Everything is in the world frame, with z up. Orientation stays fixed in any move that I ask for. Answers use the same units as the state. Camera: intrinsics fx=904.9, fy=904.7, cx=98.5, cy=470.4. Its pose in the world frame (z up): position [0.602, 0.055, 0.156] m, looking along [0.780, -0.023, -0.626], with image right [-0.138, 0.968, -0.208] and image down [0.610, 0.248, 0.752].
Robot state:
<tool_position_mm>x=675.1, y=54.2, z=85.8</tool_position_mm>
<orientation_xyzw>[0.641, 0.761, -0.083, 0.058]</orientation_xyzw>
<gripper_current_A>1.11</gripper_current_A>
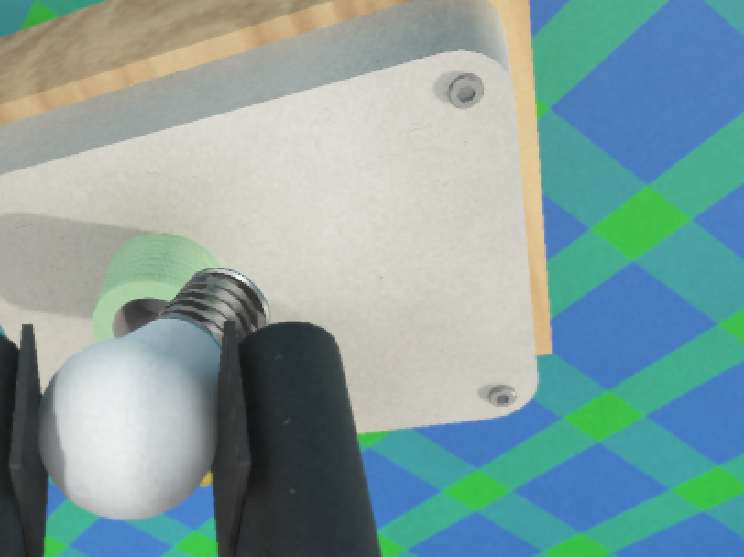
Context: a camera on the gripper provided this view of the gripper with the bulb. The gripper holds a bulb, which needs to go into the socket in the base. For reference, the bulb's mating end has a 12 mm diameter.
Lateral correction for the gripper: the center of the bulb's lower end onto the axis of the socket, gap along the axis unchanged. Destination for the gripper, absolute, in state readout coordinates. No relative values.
x=697.0, y=45.8, z=85.8
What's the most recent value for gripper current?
1.11 A
